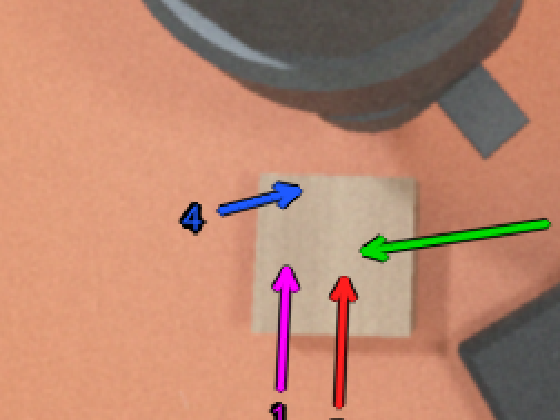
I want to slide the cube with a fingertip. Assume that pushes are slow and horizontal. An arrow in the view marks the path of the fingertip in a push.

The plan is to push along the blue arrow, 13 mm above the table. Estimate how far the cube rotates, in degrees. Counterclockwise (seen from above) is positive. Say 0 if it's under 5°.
-25
